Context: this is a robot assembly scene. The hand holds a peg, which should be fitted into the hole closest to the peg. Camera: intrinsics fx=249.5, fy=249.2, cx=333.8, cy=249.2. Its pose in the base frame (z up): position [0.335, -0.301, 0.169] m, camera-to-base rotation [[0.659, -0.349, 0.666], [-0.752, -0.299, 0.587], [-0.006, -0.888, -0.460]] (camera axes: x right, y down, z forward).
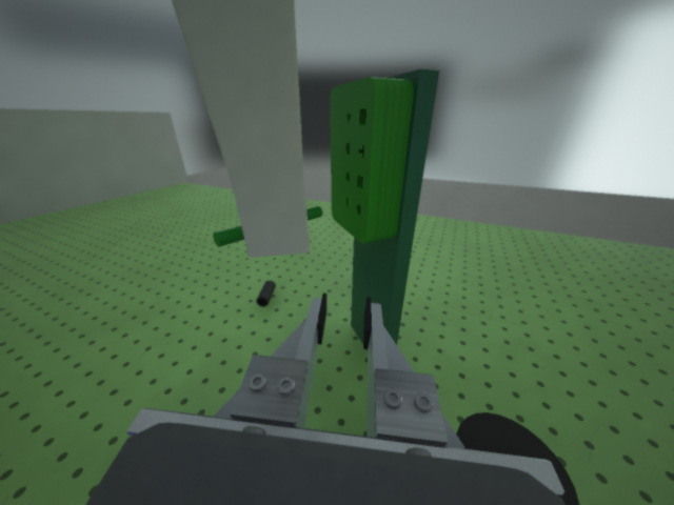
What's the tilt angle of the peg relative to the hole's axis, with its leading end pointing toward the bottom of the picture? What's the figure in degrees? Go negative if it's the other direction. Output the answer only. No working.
-5.8

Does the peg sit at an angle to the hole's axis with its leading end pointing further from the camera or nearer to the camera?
further

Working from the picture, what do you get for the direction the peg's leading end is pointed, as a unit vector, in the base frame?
[1.00, -0.04, -0.04]

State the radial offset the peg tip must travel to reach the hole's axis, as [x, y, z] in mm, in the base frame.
[0.6, 1.2, -2.4]

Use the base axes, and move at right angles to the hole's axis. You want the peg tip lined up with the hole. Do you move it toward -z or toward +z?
-z

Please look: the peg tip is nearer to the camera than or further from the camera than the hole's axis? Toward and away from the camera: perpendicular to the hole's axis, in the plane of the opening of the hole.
nearer

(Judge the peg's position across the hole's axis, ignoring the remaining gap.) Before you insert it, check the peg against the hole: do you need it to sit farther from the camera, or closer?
Farther
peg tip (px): (318, 211)
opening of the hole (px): (358, 209)
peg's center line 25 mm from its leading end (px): (276, 223)
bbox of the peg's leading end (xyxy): [315, 206, 322, 217]
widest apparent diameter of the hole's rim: 11 px
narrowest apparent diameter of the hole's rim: 5 px
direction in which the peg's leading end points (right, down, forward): [0.69, -0.30, 0.66]
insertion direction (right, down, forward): [0.92, -0.18, 0.34]
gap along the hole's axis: 0.0228 m
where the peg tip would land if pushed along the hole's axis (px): (360, 206)
